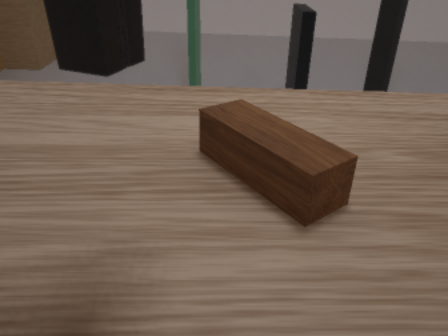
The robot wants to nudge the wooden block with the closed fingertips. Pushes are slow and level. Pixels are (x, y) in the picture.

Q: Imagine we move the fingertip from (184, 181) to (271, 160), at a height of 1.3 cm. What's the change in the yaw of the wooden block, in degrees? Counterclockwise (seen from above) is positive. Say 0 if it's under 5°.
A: 0
